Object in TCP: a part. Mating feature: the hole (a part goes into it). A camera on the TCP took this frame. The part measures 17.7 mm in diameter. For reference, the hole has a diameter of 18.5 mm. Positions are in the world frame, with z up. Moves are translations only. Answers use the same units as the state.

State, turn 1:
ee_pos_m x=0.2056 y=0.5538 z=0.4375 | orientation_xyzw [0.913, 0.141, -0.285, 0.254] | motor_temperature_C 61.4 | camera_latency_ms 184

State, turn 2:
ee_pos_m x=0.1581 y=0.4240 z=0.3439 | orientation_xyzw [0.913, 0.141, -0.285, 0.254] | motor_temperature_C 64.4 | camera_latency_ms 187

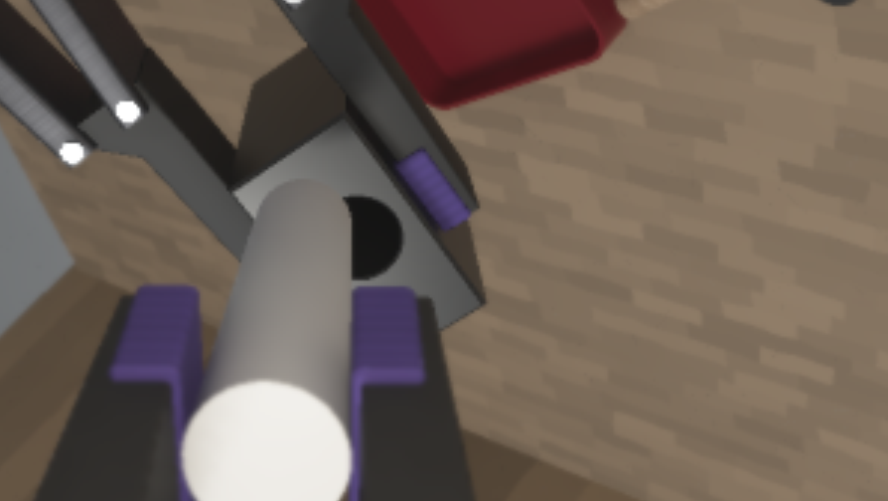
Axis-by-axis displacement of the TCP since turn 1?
x=-0.0475 y=-0.1298 z=-0.0936
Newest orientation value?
[0.913, 0.141, -0.285, 0.254]
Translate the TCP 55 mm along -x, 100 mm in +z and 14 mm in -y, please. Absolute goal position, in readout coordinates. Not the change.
x=0.1031 y=0.4100 z=0.4439
